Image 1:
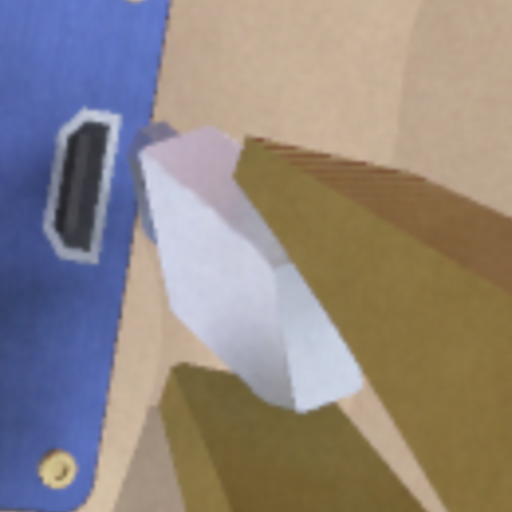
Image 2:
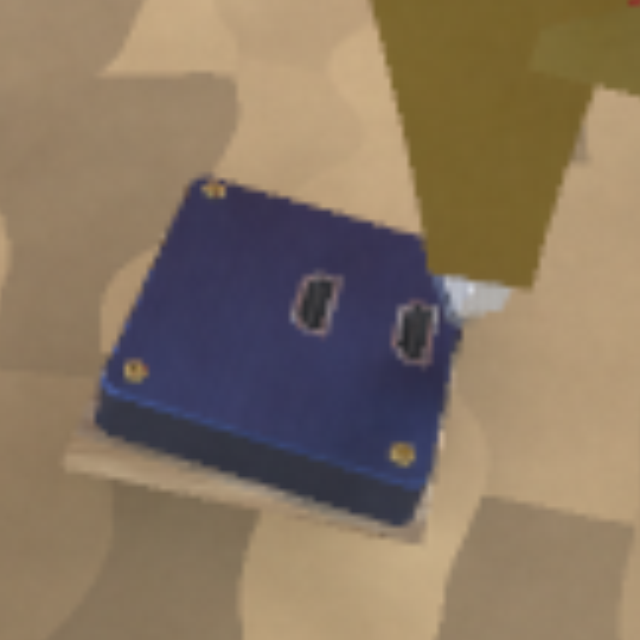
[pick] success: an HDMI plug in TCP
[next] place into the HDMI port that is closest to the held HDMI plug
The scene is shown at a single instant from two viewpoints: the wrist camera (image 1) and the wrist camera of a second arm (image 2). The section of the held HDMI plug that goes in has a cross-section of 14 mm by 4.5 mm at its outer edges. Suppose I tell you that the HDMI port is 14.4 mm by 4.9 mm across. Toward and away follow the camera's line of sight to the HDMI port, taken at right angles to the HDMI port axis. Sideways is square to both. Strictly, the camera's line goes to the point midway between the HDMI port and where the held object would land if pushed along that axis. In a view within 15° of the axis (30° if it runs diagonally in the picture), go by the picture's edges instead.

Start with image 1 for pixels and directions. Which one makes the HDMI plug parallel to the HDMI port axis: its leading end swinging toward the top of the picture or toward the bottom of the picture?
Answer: Down

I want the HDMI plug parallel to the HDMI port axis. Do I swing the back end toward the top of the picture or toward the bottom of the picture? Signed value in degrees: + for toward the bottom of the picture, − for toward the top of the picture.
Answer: -17

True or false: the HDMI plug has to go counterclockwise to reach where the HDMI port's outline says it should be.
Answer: False.

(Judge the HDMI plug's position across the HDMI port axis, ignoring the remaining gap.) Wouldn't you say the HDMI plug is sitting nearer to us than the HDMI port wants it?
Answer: No

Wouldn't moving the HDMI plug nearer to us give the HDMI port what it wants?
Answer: Yes
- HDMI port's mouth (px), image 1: [80, 184]
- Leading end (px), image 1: [153, 185]
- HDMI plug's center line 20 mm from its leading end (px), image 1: [241, 262]
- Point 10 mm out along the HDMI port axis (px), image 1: [122, 192]
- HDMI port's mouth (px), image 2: [414, 331]
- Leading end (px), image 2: [450, 295]
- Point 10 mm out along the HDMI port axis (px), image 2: [429, 291]
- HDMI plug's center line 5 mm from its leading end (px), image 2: [457, 280]
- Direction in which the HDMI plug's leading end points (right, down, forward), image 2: [0.00, 0.50, 0.86]
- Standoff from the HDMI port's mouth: 9.4 mm
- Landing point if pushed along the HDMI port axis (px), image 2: [436, 333]
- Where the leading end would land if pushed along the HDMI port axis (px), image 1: [113, 178]

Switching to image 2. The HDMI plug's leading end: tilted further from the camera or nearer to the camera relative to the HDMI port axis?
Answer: Further

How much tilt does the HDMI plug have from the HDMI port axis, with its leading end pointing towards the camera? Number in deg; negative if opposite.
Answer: -17
